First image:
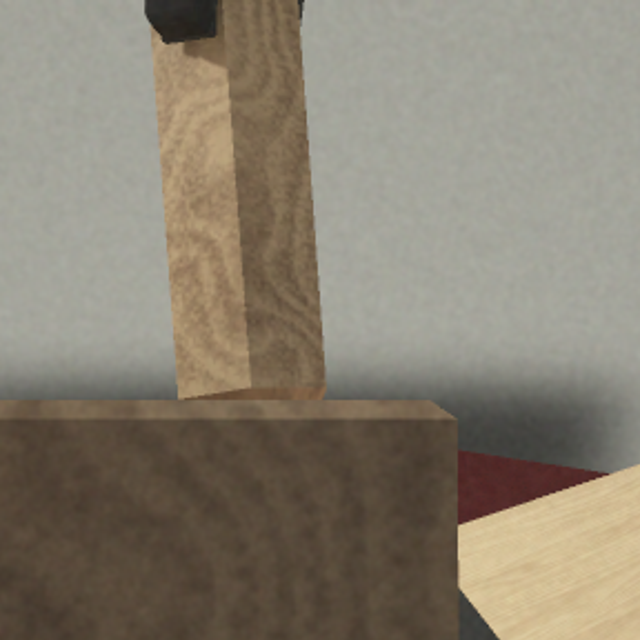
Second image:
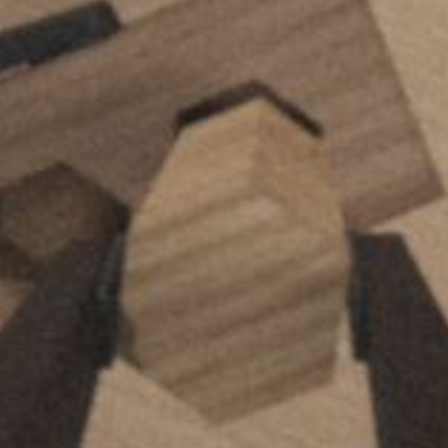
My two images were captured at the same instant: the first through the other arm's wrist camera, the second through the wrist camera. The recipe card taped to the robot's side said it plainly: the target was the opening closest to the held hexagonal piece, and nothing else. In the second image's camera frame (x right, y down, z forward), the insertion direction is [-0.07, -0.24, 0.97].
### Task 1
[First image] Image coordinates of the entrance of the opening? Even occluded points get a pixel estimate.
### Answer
[250, 470]
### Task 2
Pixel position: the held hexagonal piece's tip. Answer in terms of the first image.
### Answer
[253, 399]
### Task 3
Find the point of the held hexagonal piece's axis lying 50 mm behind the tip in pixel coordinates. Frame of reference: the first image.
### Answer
[231, 108]
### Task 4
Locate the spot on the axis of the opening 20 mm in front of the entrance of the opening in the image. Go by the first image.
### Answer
[250, 354]
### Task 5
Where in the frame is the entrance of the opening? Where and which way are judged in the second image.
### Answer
[246, 160]
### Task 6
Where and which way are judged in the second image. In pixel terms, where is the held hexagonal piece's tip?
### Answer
[250, 180]
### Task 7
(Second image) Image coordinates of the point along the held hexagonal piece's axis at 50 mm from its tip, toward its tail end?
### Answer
[238, 260]
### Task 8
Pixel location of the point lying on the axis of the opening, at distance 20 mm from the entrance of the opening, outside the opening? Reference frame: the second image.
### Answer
[251, 189]
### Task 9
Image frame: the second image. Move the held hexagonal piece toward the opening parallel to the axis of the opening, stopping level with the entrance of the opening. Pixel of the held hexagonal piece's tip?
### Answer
[247, 163]
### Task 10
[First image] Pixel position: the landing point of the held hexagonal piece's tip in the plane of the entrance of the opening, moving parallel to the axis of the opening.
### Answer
[253, 470]
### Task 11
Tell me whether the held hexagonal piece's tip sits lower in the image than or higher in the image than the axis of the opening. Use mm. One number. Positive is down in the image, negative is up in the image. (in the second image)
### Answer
+0.5
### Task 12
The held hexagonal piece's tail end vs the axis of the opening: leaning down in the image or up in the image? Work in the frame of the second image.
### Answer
Up
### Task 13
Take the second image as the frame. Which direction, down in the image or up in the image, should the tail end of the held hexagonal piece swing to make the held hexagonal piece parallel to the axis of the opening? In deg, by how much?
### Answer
Down, 3°
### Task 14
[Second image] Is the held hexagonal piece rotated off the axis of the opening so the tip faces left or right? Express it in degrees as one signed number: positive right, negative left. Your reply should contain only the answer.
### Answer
+4
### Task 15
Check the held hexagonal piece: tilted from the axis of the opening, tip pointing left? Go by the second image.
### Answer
No
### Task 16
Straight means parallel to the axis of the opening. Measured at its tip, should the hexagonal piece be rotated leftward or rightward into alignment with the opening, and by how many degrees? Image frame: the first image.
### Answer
Leftward, 4°
